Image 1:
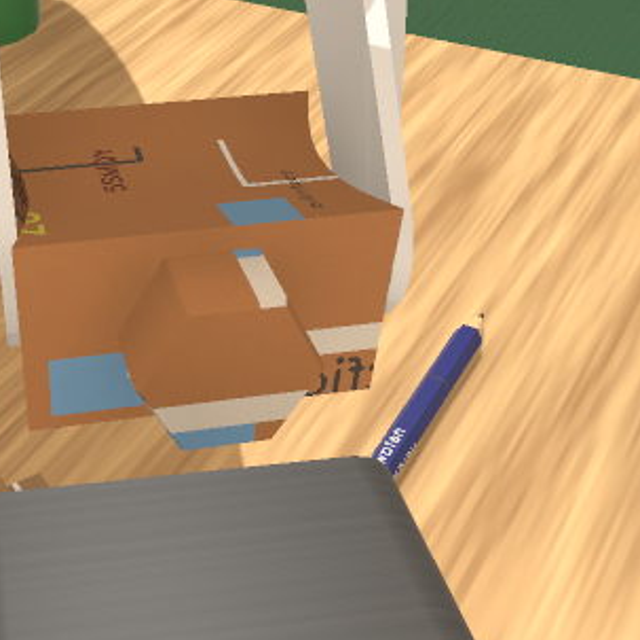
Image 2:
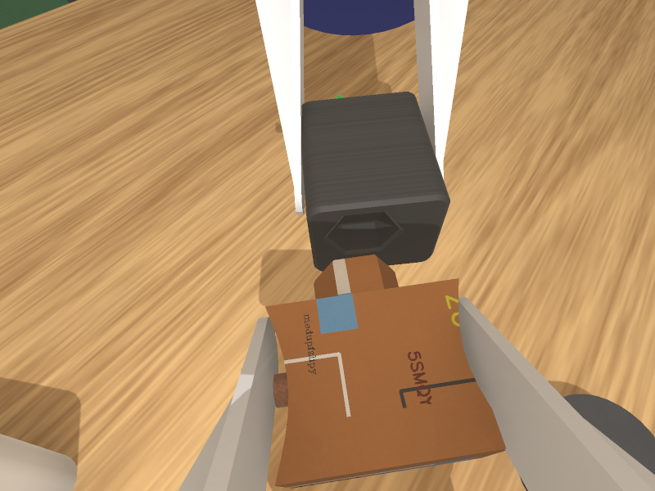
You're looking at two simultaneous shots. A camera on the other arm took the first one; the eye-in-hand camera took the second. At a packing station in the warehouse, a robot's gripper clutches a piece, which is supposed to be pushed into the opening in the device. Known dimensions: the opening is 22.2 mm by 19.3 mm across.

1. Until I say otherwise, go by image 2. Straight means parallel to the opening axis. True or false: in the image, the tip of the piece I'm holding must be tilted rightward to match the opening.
True
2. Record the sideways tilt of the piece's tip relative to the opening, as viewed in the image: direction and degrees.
Left, 2°
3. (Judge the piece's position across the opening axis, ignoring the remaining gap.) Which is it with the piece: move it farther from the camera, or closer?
Move it farther from the camera, 9.9 mm.
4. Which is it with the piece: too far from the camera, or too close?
Too close to the camera, 9.9 mm.
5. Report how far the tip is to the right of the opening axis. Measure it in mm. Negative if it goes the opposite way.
-4.5
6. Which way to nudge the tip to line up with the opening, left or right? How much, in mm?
right, 4.5 mm
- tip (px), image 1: (232, 381)
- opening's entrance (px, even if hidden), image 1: (213, 571)
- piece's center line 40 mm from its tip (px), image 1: (155, 206)
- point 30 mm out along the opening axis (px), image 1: (162, 391)
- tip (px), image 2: (353, 274)
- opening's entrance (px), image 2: (363, 234)
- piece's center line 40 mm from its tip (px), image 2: (387, 445)
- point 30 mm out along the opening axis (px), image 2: (379, 328)
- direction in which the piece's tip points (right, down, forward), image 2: [-0.13, -0.83, 0.54]
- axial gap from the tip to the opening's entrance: 18.1 mm
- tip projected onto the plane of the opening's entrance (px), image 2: (345, 218)
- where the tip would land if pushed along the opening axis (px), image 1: (275, 496)
